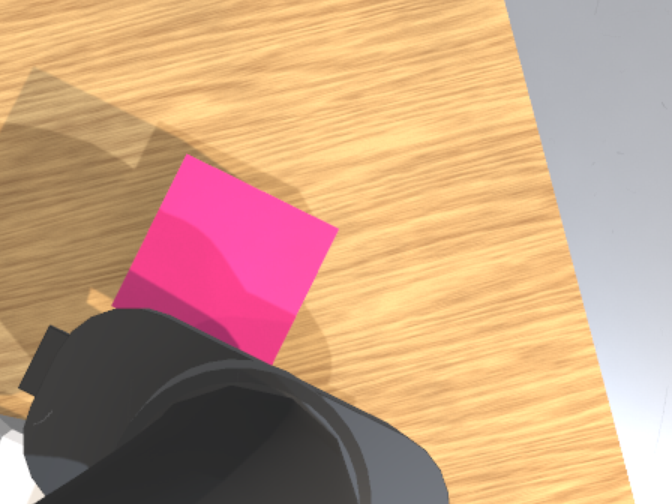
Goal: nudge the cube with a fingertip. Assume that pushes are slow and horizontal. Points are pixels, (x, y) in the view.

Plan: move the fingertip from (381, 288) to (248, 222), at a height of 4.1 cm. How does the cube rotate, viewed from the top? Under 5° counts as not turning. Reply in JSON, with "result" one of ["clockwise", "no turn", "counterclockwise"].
{"result": "counterclockwise"}
